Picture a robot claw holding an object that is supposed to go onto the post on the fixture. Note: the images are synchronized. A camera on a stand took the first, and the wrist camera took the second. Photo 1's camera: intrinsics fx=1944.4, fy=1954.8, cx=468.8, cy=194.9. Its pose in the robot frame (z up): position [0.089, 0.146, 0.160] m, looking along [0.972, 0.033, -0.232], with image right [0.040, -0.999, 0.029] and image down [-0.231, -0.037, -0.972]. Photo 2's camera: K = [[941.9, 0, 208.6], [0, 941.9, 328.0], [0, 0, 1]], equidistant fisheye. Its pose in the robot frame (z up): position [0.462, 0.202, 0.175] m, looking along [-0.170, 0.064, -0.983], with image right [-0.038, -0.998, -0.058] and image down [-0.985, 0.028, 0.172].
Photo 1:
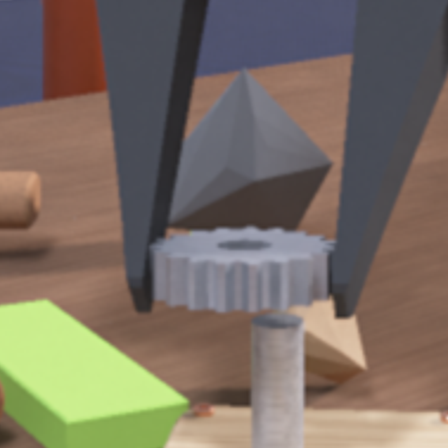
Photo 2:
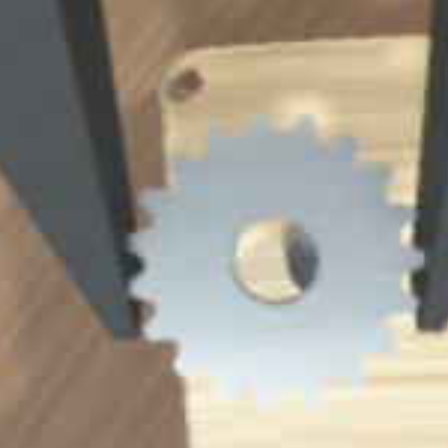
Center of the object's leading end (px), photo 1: (244, 291)
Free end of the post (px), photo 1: (277, 320)
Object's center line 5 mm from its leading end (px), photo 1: (244, 266)
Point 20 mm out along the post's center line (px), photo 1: (278, 220)
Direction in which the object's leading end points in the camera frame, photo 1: [-0.02, 0.99, 0.17]
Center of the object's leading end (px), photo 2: (275, 259)
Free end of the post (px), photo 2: (324, 261)
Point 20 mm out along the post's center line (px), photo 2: (335, 279)
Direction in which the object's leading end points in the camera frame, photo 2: [0.08, -0.11, 0.99]
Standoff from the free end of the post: 5.3 mm
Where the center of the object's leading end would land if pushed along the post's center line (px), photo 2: (275, 255)
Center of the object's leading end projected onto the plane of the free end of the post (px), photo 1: (244, 317)
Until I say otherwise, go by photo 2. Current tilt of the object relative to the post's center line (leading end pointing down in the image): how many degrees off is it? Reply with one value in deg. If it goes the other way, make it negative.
4
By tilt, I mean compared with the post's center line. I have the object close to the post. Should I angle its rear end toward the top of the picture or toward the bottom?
Bottom
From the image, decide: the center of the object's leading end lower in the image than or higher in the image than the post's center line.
Higher
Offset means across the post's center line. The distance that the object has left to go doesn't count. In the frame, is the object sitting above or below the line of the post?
Above
